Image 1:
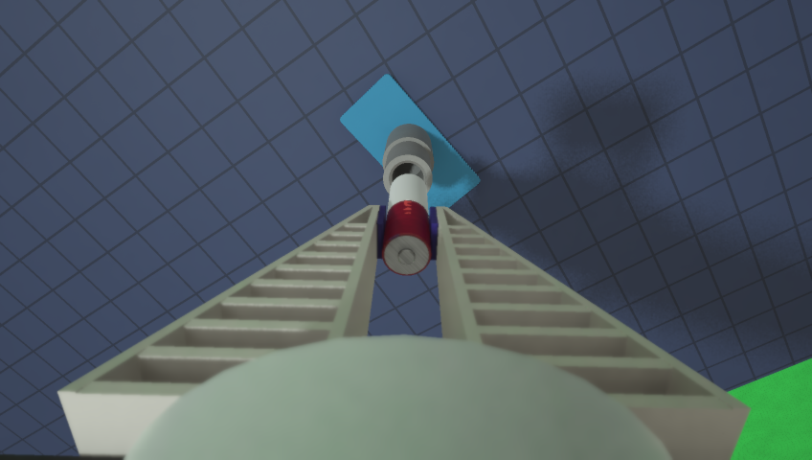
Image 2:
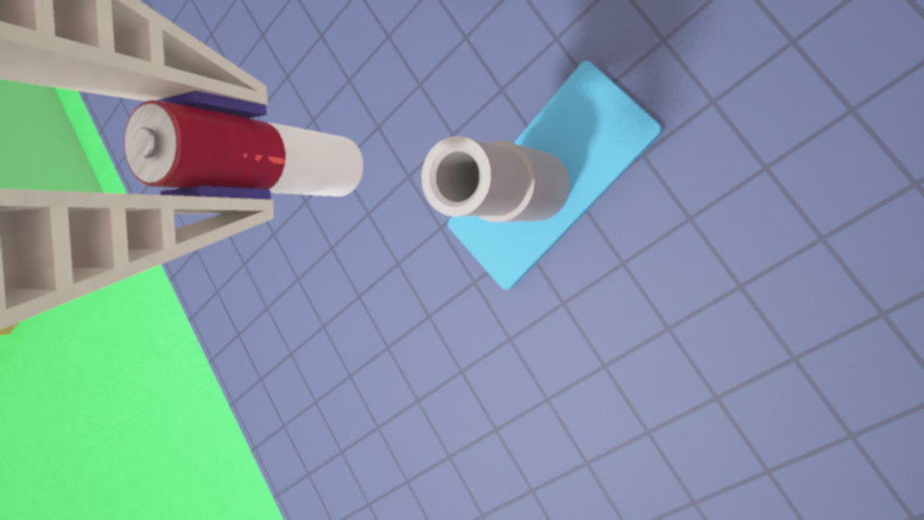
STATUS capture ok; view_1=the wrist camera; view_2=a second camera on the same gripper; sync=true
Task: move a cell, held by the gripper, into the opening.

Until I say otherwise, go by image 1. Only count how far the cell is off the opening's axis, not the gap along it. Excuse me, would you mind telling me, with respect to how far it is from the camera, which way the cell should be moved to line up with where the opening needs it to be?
Farther from the camera
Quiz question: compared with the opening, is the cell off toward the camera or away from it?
Toward it
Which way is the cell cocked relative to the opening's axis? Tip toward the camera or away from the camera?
Toward
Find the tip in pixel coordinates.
(408, 190)
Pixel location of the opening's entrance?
(407, 179)
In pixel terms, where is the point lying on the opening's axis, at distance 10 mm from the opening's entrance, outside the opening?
(407, 185)
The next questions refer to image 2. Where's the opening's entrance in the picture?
(455, 176)
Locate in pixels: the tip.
(340, 166)
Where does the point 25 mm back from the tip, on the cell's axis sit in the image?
(262, 157)
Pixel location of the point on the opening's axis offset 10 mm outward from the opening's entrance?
(437, 174)
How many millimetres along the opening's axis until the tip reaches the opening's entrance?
41.8 mm
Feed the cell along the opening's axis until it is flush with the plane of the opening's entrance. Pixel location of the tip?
(431, 176)
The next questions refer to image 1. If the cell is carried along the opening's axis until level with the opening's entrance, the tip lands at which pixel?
(409, 161)
